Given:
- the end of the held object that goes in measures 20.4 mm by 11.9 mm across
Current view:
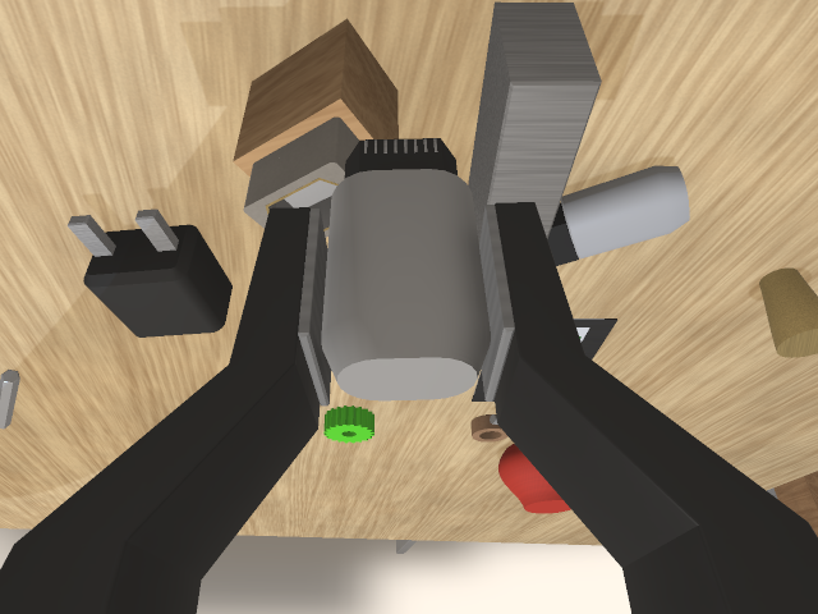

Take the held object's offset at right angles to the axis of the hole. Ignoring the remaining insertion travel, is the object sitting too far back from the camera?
No.
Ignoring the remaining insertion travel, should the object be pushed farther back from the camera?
Yes.
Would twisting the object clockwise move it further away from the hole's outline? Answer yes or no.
Yes
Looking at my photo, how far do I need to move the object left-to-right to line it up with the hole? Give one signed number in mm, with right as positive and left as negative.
-17 mm
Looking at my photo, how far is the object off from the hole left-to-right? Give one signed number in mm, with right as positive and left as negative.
+17 mm
